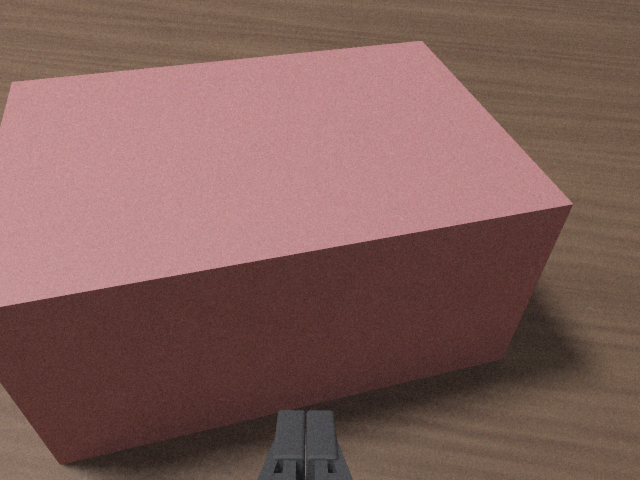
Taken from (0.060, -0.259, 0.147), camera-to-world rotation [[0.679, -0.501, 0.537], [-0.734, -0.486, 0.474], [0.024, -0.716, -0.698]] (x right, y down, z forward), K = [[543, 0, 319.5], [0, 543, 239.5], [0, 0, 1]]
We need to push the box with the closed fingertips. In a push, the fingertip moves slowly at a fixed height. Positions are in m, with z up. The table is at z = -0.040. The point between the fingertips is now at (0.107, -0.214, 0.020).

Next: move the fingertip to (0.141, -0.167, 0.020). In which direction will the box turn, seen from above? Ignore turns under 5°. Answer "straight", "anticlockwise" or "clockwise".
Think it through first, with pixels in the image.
The push goes from (305, 423) to (272, 257).
In the image, it goes mostly up.
The center of mass is at (264, 224). Projected to the push's height, it's at (262, 188).
The push's line passes through the center of mass.
Pushing up, through the center of mass, slides it with almost no turn.
Answer: straight

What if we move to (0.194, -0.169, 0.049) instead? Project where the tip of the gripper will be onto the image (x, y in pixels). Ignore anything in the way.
(390, 119)

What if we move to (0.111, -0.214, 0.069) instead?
(322, 286)

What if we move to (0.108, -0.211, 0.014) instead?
(299, 423)

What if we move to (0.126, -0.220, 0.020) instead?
(371, 386)

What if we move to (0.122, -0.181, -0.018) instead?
(266, 384)

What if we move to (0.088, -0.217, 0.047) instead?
(249, 432)
